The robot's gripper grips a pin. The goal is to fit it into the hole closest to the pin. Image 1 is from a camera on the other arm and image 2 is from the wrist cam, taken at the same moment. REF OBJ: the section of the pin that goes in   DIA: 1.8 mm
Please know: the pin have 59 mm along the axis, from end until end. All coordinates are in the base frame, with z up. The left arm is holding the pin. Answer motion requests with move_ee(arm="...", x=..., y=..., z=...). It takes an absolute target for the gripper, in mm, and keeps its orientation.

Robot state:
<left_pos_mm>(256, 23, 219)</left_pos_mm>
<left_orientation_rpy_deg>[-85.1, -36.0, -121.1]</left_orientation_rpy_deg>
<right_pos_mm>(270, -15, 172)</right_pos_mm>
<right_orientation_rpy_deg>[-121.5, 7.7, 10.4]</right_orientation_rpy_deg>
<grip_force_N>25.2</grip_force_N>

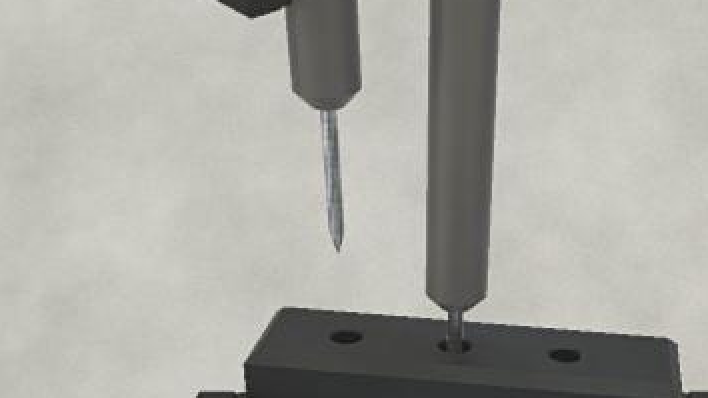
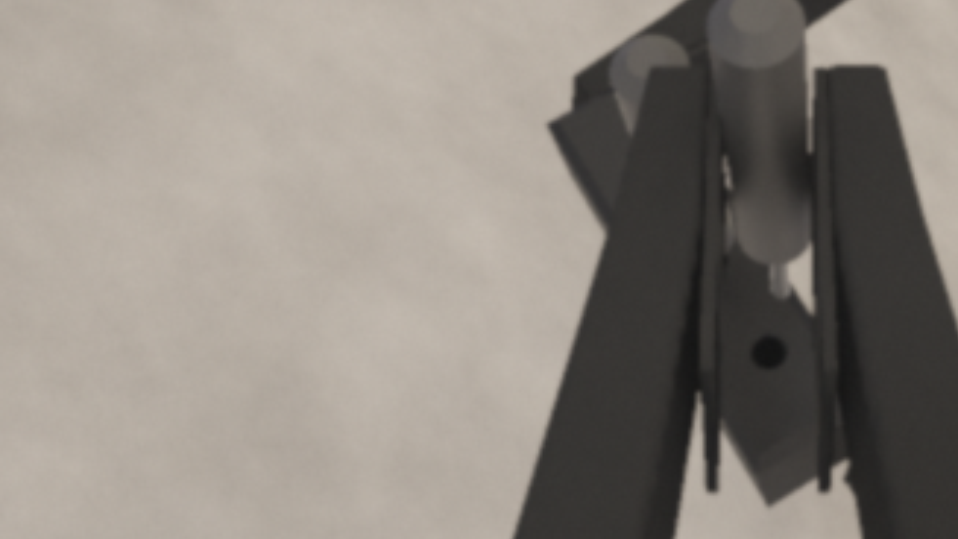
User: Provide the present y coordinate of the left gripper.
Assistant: 23
